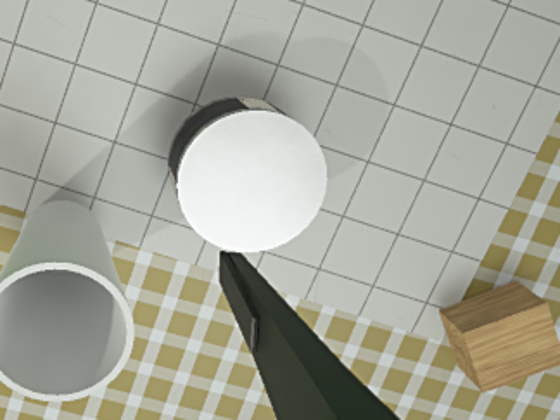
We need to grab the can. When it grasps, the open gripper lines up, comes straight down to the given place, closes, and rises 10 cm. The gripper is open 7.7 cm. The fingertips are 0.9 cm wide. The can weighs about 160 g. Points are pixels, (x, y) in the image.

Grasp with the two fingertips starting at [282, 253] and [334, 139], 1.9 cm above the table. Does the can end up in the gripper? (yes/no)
no
